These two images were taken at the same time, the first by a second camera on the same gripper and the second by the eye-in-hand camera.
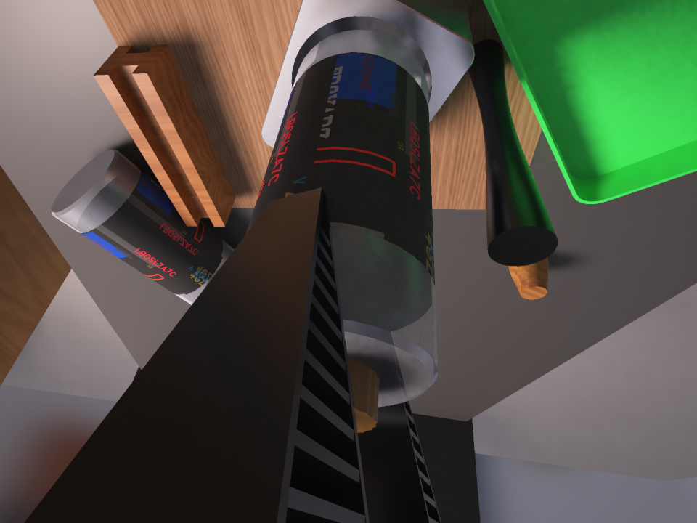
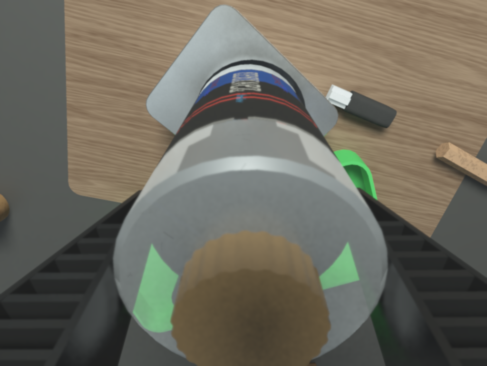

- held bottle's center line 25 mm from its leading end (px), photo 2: (248, 132)
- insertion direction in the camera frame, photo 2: [0.01, -0.45, 0.89]
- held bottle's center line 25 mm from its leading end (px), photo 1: (356, 128)
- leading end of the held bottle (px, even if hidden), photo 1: (361, 96)
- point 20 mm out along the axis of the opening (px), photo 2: (250, 128)
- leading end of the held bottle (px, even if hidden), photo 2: (248, 119)
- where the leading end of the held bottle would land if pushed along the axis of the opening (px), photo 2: (248, 118)
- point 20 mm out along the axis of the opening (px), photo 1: (357, 115)
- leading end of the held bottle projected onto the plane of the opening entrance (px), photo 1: (361, 93)
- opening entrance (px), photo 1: (360, 91)
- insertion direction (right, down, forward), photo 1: [0.10, -0.81, 0.58]
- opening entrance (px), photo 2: (250, 118)
